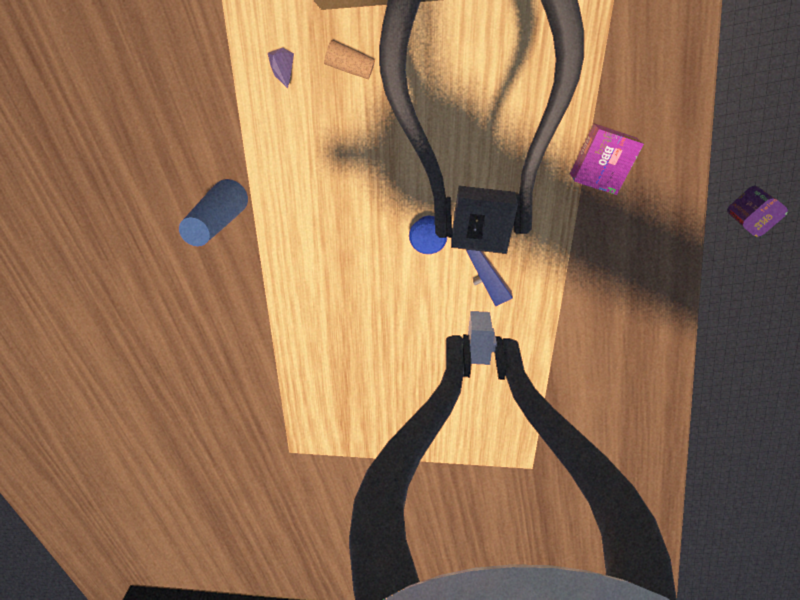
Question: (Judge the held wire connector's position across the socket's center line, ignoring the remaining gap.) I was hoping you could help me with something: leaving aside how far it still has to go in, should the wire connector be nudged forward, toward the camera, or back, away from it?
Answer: forward

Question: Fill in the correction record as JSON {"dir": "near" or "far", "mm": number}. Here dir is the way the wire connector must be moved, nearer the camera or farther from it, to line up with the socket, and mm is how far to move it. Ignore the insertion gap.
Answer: {"dir": "near", "mm": 6.9}

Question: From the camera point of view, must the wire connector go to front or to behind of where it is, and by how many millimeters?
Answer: To front, 6.9 mm

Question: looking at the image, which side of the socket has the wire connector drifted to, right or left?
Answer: left

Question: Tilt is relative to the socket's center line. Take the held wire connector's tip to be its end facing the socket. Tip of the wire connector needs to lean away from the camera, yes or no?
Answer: No

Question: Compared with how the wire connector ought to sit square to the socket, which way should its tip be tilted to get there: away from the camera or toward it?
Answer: Toward it
